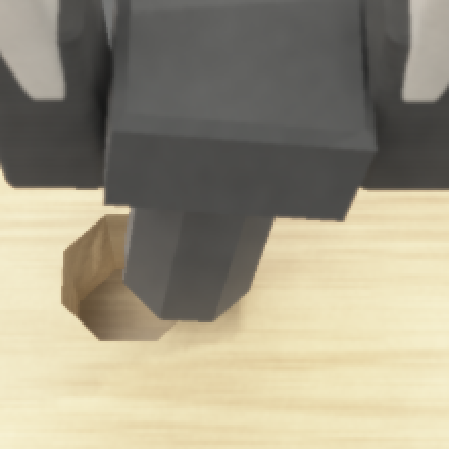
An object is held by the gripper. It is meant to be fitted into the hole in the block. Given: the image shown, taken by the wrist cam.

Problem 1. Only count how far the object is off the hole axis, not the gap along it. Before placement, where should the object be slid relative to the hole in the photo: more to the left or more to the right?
It should be slid more to the left.
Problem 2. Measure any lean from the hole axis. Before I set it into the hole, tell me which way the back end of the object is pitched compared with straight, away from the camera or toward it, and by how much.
Away from the camera by 3°
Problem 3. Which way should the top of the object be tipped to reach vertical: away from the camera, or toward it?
toward
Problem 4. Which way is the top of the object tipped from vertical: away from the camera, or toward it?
away
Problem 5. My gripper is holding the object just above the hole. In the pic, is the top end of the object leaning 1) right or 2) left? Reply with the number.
1
